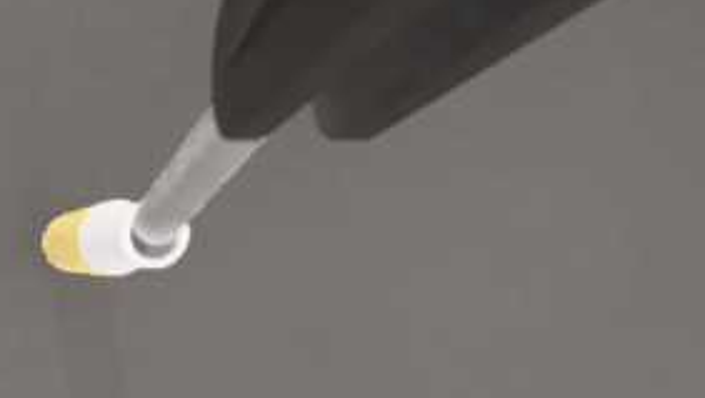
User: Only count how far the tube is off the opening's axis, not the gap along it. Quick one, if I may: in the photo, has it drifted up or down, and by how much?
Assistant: Up, 2.6 mm
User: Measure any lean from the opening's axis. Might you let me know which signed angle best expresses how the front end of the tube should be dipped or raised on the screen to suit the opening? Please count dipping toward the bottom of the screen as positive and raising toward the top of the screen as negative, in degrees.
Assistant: -15°
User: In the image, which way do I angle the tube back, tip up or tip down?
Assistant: Tip up
